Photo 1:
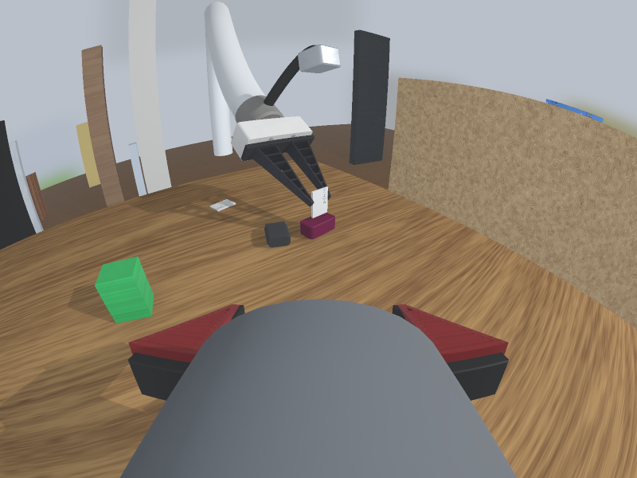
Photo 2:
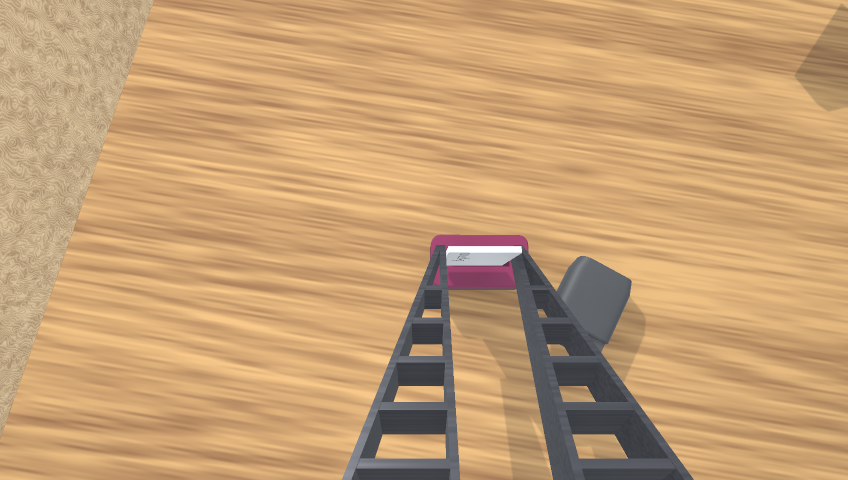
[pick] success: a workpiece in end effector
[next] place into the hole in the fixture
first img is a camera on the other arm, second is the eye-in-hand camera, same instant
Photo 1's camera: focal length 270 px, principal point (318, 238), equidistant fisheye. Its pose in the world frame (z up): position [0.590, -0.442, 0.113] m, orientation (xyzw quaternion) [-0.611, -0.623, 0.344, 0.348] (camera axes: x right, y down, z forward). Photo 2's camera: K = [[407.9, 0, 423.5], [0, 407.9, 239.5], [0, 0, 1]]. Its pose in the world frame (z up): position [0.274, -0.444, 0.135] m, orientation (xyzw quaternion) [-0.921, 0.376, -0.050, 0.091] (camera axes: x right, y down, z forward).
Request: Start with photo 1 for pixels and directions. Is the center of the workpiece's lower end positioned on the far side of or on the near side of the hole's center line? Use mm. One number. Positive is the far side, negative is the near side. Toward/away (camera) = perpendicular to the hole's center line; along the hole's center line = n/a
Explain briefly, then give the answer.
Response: Photo 1: leading end at (319, 214), hole at (317, 218)
Photo 2: leading end at (471, 263), hole at (480, 263)
Let g be the gap along the axis, d the offset away from photo 1's camera, and s the offset to the right in photo 1
s ≈ 2.5 mm
In photo 1 it looks 4.0 mm out along the axis: 0.89 g + 0.46 d = 4.0
In photo 2 it looks -2.3 mm out along the axis: 0.22 g - 0.98 d - 0.04 s = -2.3
Solving: g = 3.0 mm, d = 2.9 mm
Answer: 2.9
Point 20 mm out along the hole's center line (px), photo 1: (317, 202)
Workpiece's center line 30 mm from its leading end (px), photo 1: (319, 190)
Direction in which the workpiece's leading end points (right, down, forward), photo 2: [-0.02, 0.19, 0.98]
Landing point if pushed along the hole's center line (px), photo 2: (470, 264)
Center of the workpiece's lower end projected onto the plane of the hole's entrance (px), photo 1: (319, 217)
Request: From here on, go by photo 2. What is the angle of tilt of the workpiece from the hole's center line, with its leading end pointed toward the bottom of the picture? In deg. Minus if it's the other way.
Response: -1
